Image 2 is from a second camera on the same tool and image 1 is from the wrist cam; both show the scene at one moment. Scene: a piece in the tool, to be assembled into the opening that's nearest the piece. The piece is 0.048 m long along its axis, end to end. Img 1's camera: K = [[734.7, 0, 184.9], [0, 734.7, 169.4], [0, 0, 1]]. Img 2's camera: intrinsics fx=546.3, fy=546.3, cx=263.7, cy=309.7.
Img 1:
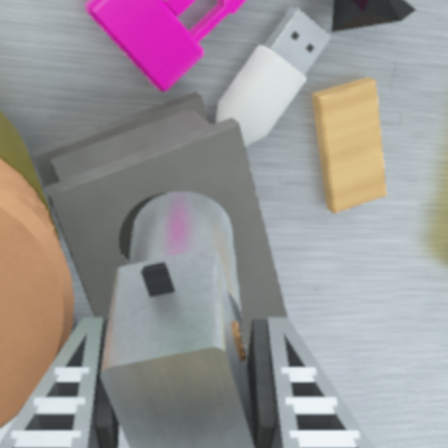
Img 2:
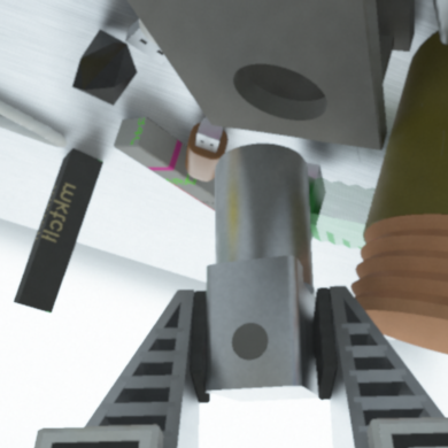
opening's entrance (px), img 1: (163, 235)
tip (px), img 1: (182, 232)
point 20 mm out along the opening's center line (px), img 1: (192, 277)
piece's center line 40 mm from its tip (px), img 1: (181, 377)
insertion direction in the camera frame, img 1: [-0.30, -0.32, 0.90]
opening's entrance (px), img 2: (280, 94)
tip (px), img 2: (261, 167)
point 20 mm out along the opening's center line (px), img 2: (252, 185)
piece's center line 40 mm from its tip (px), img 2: (266, 353)
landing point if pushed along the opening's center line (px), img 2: (278, 110)
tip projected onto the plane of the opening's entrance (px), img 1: (163, 207)

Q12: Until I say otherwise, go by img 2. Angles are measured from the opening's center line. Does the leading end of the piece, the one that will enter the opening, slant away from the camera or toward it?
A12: away

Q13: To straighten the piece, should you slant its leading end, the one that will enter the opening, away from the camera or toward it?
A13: toward

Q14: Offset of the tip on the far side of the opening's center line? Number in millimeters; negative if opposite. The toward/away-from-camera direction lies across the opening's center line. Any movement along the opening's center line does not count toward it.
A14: +7

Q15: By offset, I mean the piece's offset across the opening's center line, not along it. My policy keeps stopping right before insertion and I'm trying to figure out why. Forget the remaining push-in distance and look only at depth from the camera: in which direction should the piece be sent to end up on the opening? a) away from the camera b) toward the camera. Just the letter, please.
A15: b
